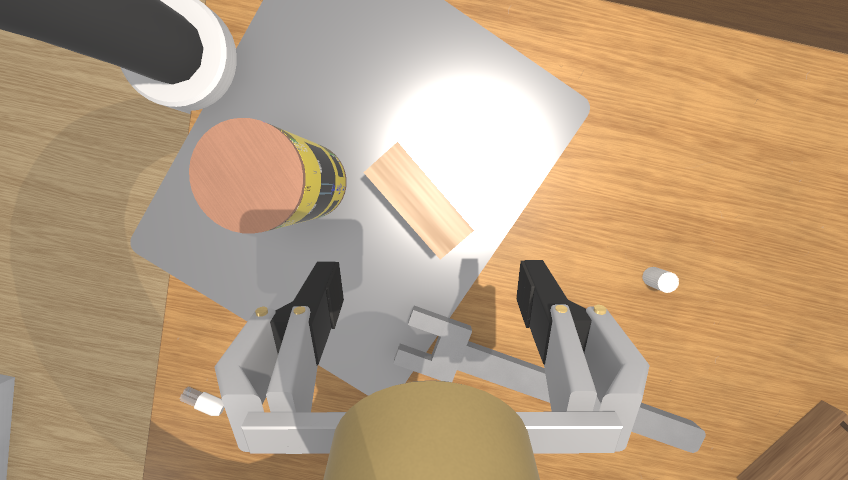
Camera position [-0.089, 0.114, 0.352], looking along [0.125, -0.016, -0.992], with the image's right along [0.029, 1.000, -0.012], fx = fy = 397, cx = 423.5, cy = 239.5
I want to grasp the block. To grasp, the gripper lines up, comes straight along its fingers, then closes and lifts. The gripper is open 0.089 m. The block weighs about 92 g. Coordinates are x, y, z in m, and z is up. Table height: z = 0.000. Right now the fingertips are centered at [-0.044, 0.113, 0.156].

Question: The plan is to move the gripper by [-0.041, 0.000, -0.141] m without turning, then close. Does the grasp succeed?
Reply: Yes.

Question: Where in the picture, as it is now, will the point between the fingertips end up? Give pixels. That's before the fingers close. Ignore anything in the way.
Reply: [427, 195]
